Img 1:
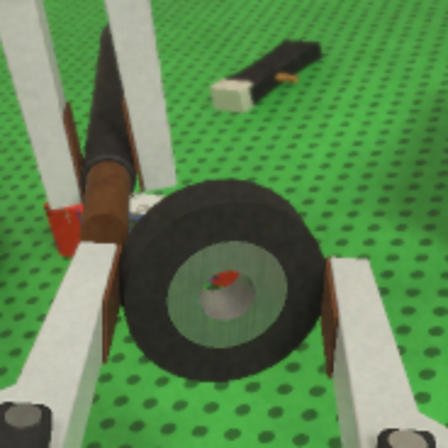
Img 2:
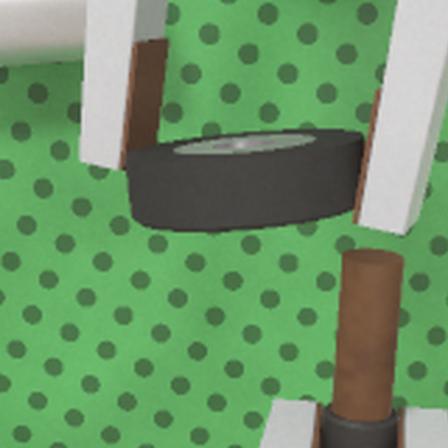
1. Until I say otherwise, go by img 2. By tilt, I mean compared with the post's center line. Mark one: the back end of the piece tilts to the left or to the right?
left
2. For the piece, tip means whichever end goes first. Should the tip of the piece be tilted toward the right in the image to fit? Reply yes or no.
no
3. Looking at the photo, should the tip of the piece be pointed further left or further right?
It should be pointed further left.
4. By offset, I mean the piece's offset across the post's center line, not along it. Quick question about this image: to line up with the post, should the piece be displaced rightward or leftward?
It should be displaced rightward.
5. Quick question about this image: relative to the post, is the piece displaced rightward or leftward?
It's displaced leftward.
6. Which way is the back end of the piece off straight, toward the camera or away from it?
Away from the camera, by 3°.
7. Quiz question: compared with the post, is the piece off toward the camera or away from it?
Away from it
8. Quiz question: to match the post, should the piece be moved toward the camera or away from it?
Toward it
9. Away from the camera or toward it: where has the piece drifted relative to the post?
Away from it
